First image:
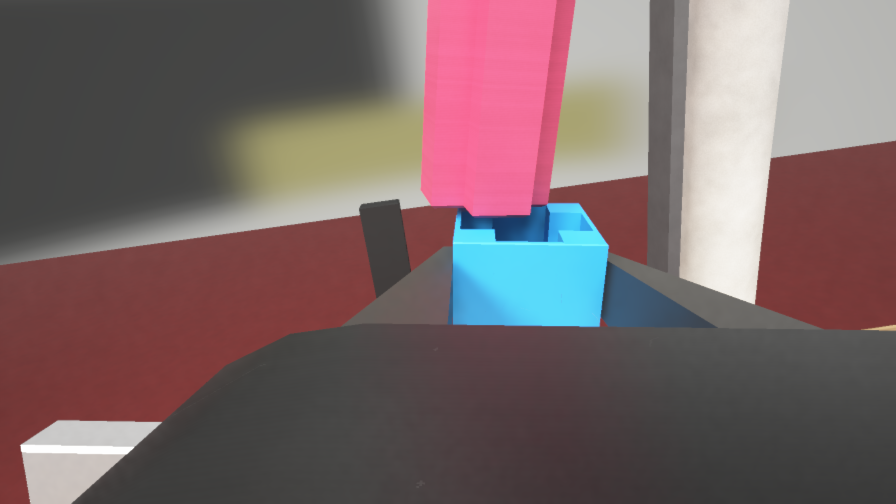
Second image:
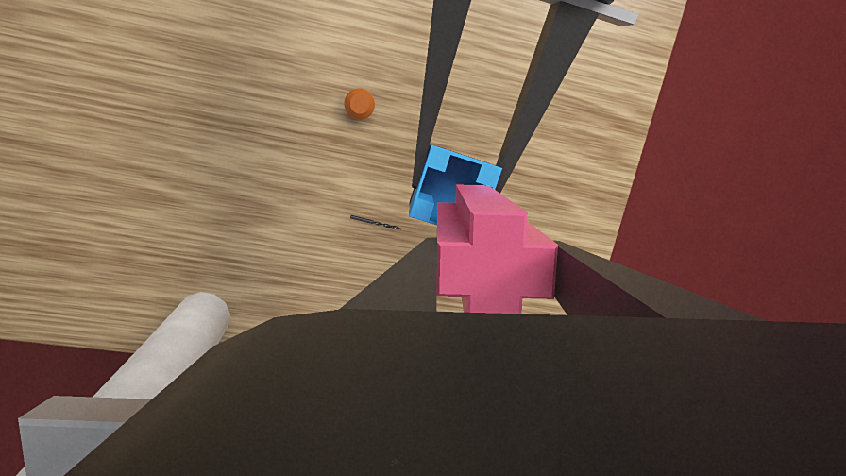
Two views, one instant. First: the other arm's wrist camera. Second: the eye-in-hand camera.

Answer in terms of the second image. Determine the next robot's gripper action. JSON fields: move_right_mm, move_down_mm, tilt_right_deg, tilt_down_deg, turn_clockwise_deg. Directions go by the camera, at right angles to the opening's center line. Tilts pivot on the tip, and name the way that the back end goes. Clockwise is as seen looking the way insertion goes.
{"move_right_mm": -9.5, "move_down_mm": -15.5, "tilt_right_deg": 3, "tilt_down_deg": 2, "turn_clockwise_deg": 16}

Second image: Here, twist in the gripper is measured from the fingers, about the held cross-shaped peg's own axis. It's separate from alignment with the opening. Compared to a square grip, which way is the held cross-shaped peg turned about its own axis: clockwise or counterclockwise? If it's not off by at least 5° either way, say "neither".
neither
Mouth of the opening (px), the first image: [523, 220]
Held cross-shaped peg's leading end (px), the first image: [482, 200]
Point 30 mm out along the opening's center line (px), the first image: [528, 129]
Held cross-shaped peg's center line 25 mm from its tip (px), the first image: [488, 129]
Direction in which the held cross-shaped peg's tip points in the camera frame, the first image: [-0.06, 0.92, 0.38]
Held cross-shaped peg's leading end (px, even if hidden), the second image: [470, 218]
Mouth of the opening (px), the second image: [455, 192]
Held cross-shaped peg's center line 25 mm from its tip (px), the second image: [473, 224]
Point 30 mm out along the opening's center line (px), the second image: [460, 199]
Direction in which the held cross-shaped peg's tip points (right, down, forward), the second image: [0.03, -0.18, 0.98]
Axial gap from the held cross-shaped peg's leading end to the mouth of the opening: 3.7 mm
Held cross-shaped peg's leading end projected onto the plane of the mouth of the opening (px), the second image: [470, 217]
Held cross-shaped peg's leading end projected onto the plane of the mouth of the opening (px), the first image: [482, 210]
